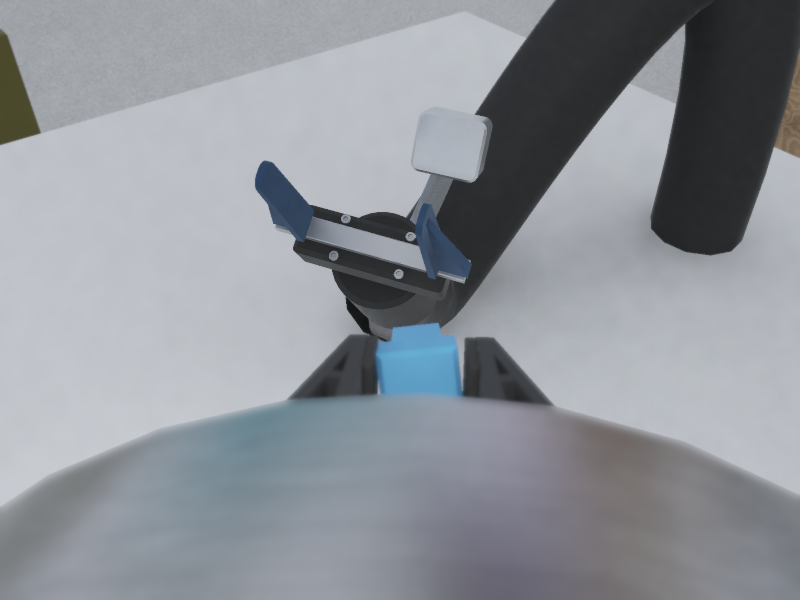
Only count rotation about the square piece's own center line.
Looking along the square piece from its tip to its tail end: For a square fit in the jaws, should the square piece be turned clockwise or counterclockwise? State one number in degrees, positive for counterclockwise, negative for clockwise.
+7
